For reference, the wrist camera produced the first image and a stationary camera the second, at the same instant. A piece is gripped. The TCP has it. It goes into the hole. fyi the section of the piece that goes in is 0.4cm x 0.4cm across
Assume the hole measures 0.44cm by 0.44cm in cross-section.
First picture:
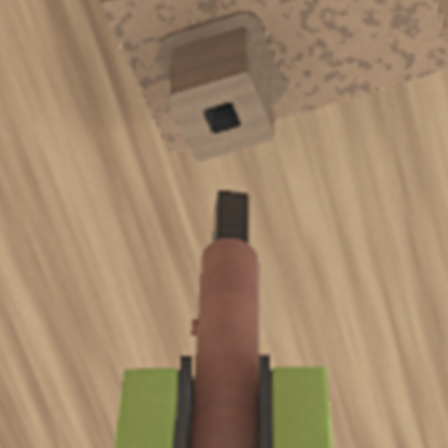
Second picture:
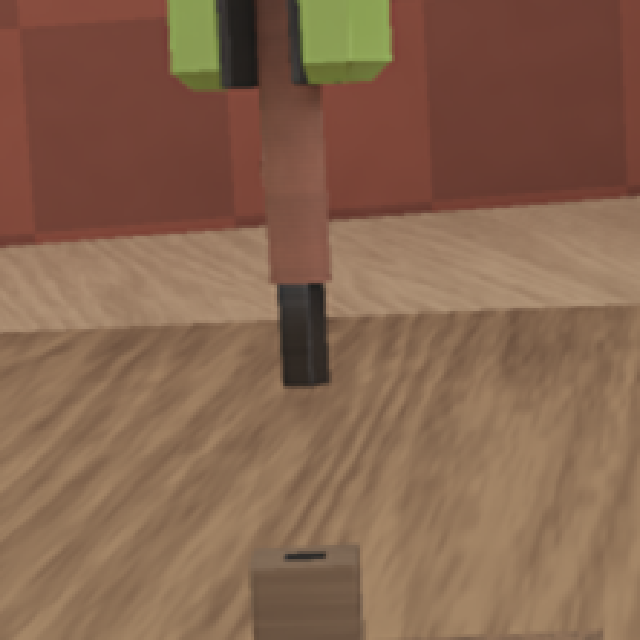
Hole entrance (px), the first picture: x=222, y=118
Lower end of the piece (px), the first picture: x=231, y=203
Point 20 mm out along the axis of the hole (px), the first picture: x=221, y=213
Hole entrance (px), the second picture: x=304, y=556
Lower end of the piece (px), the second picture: x=306, y=385
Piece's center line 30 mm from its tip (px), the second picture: x=290, y=100
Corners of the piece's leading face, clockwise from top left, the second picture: x=280, y=387, x=299, y=384, x=332, y=383, x=312, y=387
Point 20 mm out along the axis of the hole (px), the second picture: x=294, y=371
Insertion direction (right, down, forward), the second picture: [0.07, 0.98, 0.18]
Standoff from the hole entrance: 18 mm
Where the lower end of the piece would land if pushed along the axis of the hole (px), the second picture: x=316, y=556
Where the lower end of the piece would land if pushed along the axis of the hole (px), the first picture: x=231, y=117
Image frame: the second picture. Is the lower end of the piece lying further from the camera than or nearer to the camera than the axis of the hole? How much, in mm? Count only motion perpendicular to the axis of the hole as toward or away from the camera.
0 mm
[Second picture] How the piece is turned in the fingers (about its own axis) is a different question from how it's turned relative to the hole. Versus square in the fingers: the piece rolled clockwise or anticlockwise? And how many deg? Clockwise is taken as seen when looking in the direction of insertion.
Clockwise, 10°
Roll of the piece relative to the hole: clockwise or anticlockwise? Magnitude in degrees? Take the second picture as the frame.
Clockwise, 29°
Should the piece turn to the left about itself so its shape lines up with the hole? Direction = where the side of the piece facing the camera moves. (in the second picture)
No
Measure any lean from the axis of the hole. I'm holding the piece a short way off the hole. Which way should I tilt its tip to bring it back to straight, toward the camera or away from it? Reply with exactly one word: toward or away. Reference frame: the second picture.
away
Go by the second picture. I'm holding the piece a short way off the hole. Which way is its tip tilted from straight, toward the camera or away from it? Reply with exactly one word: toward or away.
toward
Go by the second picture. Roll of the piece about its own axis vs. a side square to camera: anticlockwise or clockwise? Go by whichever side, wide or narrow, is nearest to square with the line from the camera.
Clockwise
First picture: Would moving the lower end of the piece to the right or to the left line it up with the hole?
Left
